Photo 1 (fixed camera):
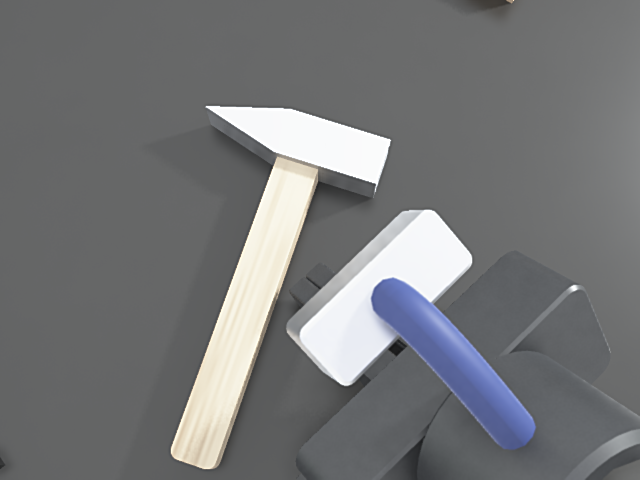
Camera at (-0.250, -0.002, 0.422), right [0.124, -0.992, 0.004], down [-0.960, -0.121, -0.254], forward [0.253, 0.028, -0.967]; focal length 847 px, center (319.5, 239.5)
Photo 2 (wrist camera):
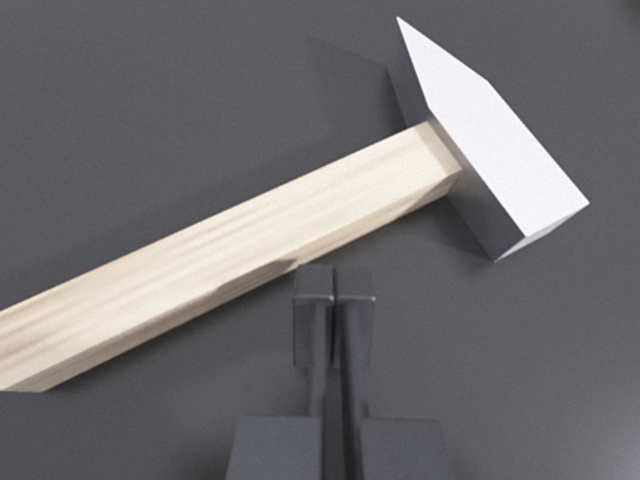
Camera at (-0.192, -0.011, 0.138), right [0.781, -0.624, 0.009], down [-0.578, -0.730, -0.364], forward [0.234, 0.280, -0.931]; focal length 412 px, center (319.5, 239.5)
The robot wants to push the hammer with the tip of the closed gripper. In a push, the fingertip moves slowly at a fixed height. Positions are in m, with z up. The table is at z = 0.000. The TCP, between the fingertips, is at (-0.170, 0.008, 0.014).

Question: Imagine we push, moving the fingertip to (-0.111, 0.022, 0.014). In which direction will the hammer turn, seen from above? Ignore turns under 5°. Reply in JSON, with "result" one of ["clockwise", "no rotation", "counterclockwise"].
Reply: {"result": "clockwise"}
